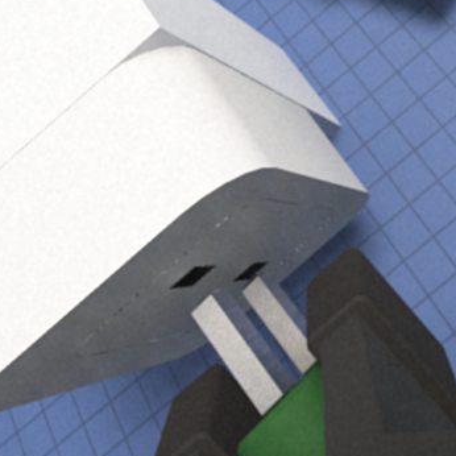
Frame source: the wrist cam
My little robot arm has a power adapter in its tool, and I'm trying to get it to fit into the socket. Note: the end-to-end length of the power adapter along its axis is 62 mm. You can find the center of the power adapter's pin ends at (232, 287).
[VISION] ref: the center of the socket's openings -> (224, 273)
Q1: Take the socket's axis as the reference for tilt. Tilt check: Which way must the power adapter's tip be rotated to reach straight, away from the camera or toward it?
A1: The tip must be rotated 4° away from the camera.

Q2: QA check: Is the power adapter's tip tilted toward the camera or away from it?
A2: The tip is tilted 4° toward the camera.

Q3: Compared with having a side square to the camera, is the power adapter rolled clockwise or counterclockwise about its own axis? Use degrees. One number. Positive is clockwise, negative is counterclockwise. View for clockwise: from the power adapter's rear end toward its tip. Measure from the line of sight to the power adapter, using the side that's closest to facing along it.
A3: -20

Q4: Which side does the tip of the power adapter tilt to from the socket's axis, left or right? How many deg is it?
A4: Left, 6 degrees

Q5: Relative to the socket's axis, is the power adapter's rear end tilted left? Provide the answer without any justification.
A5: No

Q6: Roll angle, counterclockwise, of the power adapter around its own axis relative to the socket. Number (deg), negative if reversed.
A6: -1

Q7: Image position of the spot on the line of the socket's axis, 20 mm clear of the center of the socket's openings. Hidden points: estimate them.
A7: (290, 387)

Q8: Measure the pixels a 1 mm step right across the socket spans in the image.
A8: 6.2

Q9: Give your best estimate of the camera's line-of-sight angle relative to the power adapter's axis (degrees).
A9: 82 degrees

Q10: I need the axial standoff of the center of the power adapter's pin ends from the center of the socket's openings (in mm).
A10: 3 mm

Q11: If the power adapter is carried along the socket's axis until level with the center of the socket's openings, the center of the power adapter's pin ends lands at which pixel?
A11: (224, 273)
